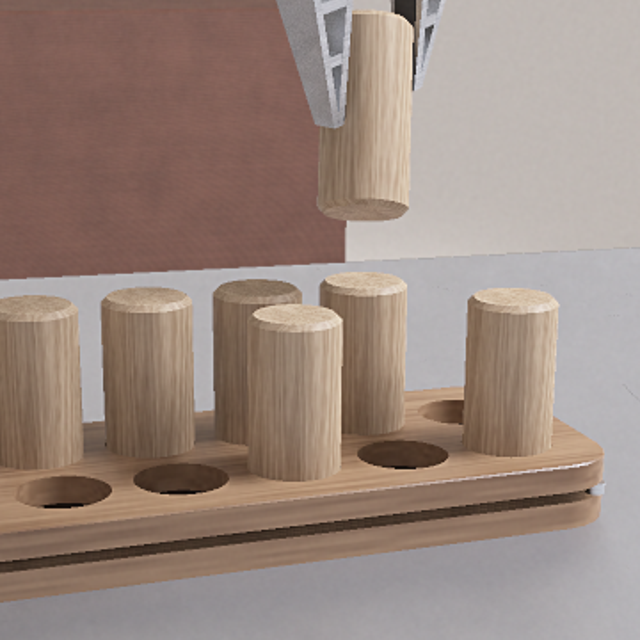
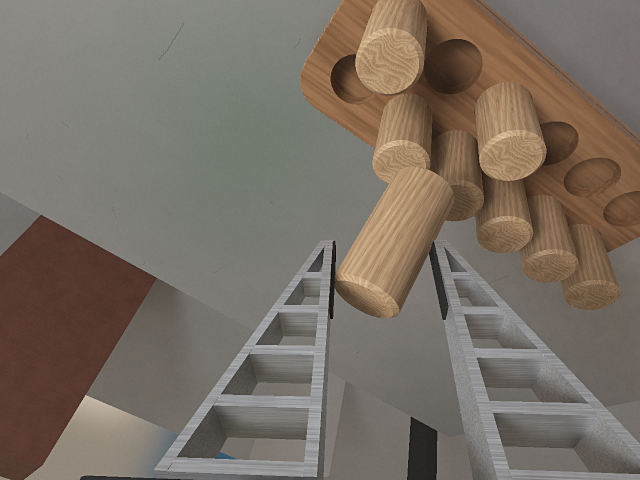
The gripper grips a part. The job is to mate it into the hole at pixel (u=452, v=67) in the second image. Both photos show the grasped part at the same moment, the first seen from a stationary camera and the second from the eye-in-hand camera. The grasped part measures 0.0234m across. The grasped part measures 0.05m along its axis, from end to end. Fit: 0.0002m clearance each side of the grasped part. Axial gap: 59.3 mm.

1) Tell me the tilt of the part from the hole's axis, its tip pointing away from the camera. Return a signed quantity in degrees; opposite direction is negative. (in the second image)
-10
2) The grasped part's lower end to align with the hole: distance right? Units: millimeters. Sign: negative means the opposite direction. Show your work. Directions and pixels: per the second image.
Tip at (424, 187), hole at (452, 67)
Gap along the axis ≈ 59.3 mm
Pushed straight in, it lands at (429, 107)
Its miss has a component of 22.9 px left
Scale that way ≈ 2.35 px/mm
Offset = 22.9 / 2.35 = 9.7 mm
Final answer: 9.7
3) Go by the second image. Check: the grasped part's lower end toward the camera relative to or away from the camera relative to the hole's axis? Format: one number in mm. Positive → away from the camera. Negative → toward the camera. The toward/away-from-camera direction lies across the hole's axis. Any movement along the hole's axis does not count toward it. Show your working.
The second image: tip at (424, 187), hole at (452, 67)
The first image: tip at (363, 213), hole at (402, 454)
Let g be the gap along the axis, d the offset away from the second image's camera, and s the offset to the right in the second image
s ≈ -9.7 mm
In the second image it looks 39.3 mm out along the axis: 0.4 g + 0.91 d + 0.06 s = 39.3
In the first image it looks 61.4 mm out along the axis: 0.95 g + 0.13 d - 0.29 s = 61.4
Solving: g = 59.2 mm, d = 17.8 mm
Final answer: 17.8
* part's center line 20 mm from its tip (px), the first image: (364, 136)
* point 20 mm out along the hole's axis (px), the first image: (404, 380)
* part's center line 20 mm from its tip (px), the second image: (401, 229)
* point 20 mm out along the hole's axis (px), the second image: (453, 89)
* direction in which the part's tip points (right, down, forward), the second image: [0.49, -0.76, 0.42]
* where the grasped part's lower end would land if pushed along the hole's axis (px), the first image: (359, 434)
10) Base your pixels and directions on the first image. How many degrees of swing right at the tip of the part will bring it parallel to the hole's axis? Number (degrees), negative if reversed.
0
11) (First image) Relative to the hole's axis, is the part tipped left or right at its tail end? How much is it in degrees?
0°
